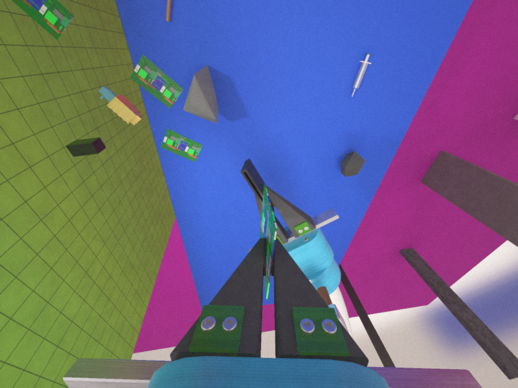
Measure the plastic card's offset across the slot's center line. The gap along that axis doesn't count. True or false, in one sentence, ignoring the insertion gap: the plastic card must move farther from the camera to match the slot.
False, it must not move farther from the camera.
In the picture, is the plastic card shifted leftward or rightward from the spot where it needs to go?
It's shifted rightward.
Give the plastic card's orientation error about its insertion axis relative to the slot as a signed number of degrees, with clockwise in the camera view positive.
36°
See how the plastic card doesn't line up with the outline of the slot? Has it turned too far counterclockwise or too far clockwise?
clockwise
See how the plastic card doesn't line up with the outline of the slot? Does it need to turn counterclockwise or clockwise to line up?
counterclockwise
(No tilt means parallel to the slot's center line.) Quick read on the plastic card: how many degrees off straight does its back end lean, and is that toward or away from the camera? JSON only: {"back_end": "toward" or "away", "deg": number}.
{"back_end": "toward", "deg": 2}
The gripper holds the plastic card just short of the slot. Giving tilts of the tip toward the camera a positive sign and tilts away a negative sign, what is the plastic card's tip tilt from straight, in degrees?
-2°
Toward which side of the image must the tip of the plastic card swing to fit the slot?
Right
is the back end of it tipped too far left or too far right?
right
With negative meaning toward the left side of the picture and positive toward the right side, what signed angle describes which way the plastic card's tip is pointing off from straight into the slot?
-4°
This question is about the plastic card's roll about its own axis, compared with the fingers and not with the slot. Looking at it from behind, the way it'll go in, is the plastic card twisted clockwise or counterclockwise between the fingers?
clockwise
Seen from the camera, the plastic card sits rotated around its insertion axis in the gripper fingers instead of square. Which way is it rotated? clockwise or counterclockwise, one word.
clockwise
